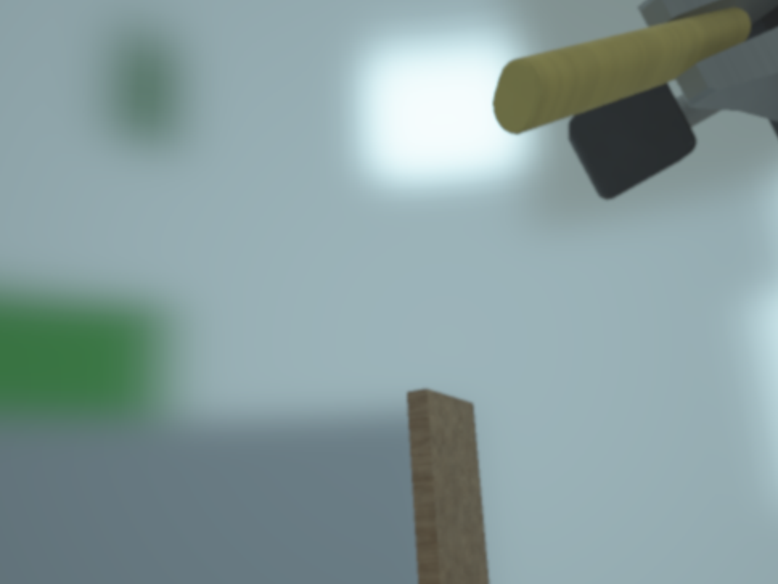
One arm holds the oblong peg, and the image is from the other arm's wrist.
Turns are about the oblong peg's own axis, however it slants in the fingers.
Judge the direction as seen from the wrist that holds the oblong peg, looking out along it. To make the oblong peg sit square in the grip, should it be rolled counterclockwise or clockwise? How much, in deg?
Counterclockwise, 29.2°

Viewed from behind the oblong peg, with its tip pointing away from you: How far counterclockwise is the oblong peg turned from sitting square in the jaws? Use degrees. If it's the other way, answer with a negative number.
-29.2

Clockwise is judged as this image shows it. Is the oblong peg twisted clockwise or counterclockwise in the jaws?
Counterclockwise

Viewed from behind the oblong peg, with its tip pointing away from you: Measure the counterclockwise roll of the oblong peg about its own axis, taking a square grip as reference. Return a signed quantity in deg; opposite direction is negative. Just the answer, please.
-29.2

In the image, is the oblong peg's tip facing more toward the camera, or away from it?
Toward
